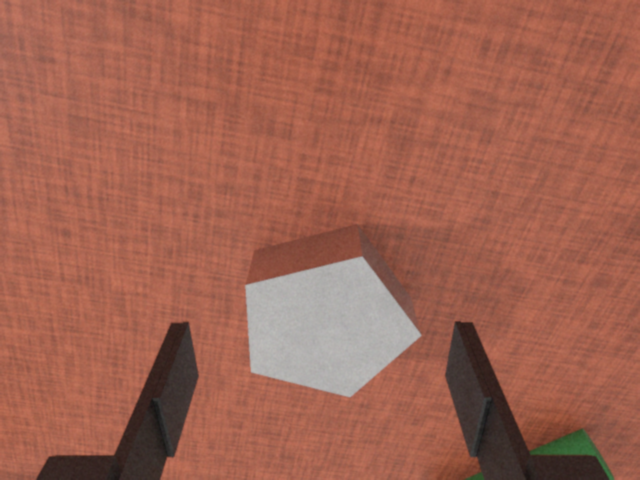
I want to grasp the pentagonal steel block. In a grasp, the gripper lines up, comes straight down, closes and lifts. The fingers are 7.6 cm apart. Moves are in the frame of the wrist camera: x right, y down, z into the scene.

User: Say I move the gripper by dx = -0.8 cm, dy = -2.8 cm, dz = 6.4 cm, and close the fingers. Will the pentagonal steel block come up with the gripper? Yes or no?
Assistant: No
